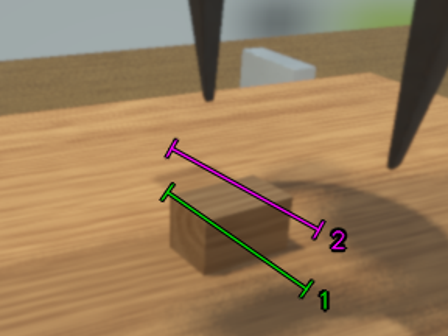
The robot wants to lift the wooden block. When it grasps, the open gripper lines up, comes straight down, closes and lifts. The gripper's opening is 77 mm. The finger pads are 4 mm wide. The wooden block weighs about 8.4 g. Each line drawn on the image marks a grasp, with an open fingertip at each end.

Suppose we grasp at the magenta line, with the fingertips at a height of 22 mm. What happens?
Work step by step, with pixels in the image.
Open fingertips: (171, 148) and (318, 229)
Way in: clear.
Between the pads: nothing. They close 2 mm short of it.
Answer: The fingers miss it, and close on air.
